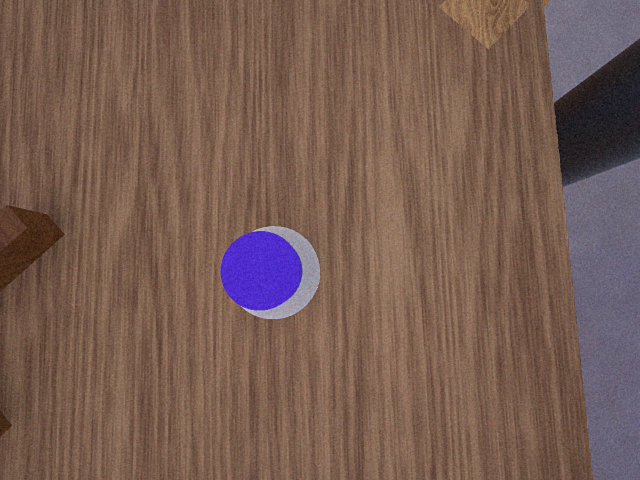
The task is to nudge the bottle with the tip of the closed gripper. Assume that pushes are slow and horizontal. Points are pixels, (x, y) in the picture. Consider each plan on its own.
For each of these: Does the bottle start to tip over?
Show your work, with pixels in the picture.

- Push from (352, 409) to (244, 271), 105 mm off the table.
Center of mass: (281, 273)
The push is 105 mm up, and the edge of the base is 21 mm past the center of mass.
Tipping takes table friction over about 0.2, and most tables have more.
Answer: Yes.

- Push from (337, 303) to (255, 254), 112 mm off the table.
Center of mass: (281, 273)
The push is 112 mm up, and the edge of the base is 21 mm past the center of mass.
Tipping takes table friction over about 0.2, and most tables have more.
Answer: Yes.
